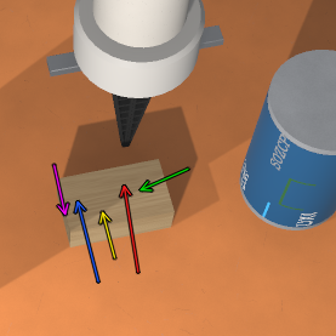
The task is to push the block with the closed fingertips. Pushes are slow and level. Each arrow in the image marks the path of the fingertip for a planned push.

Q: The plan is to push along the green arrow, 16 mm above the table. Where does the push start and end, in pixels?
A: From [188, 168] to [140, 189]

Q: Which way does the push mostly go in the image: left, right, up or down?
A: left

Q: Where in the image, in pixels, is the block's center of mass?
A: [114, 203]

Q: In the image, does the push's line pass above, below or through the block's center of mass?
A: Through it

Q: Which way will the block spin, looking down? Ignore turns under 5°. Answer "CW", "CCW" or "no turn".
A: no turn
